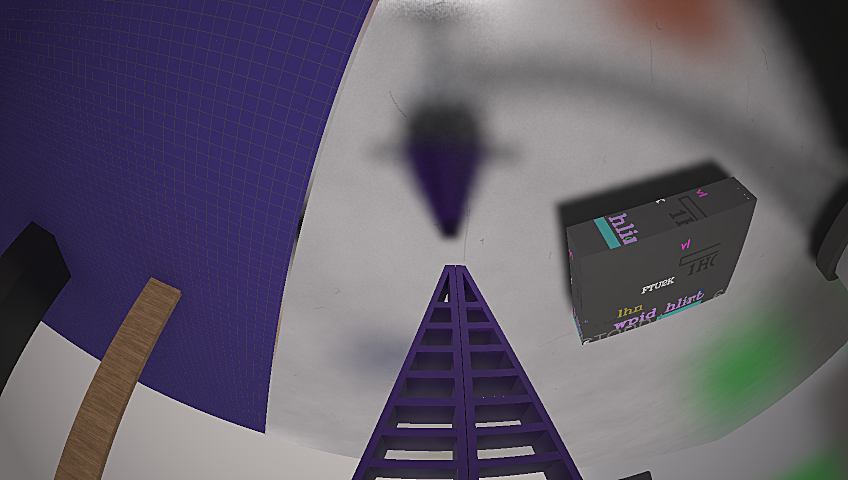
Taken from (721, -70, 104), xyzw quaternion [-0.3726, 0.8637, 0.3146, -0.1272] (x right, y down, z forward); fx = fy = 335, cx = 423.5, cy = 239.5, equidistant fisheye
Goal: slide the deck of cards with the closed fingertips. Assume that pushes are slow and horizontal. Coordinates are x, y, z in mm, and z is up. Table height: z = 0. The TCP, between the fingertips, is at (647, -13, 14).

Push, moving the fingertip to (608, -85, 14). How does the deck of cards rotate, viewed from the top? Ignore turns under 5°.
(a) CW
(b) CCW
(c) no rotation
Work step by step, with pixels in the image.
The push goes from (454, 276) to (648, 237).
In the image, it goes mostly right.
The center of mass is at (662, 265). Projected to the push's height, it's at (667, 273).
The push's line passes above the center of mass.
Pushing right, above the center of mass, turns it clockwise.
Answer: a
